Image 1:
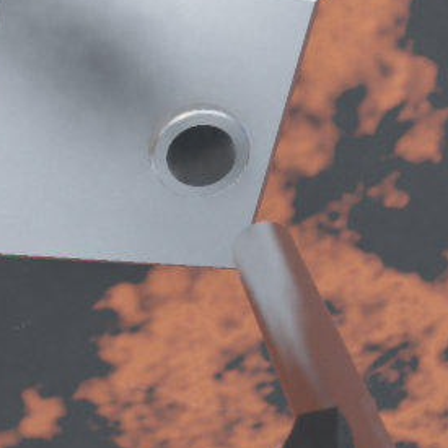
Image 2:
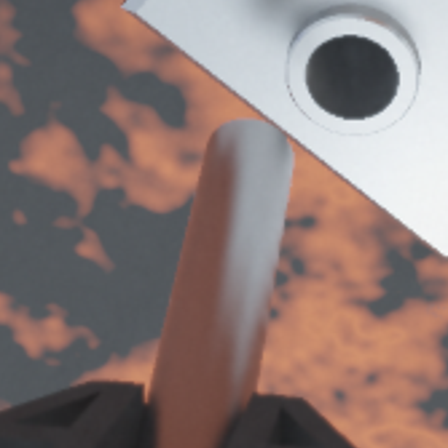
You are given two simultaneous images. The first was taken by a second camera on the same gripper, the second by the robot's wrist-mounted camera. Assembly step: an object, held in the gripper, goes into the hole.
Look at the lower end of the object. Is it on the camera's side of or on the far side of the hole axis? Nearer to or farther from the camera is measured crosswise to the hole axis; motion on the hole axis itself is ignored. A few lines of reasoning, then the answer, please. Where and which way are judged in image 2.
Image 2: tip at (249, 157), hole at (352, 78)
Image 1: tip at (262, 248), hole at (201, 156)
Let g be the gap along the axis, d the offset away from image 2's camera, and s the offset to the right in image 2
s ≈ -10.3 mm
In image 2 it looks 10.7 mm out along the axis: 0.5 g + 0.86 d + 0.05 s = 10.7
In image 1 it looks 3.5 mm across the axis (right is positive): 1.0 d + 0.02 s = 3.5
Solving: g = 16.1 mm, d = 3.7 mm
Answer: Far side
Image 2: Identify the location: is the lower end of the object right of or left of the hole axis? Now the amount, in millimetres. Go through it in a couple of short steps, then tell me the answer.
Tip at (249, 157), hole at (352, 78)
Gap along the axis ≈ 15.9 mm
Pushed straight in, it lands at (265, 87)
Its miss has a component of 83.4 px left
Scale that way ≈ 8.1 px/mm
Offset = 83.4 / 8.1 = 10.3 mm
Answer: 10.3 mm left
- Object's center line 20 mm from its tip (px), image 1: (296, 324)
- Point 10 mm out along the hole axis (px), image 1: (214, 187)
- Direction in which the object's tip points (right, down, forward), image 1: [-0.31, -0.61, 0.73]
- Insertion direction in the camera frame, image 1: [-0.32, -0.62, 0.72]
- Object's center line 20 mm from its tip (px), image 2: (229, 259)
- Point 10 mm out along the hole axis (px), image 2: (345, 121)
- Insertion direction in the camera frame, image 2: [0.07, -0.72, 0.69]
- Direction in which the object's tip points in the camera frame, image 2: [0.05, -0.72, 0.69]
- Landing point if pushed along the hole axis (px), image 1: (239, 196)
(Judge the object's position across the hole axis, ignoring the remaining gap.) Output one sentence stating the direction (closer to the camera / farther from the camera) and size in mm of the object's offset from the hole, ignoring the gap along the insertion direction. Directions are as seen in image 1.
The object is 10.4 mm farther from the camera.
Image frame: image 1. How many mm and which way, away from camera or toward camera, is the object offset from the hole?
10.4 mm away from the camera.
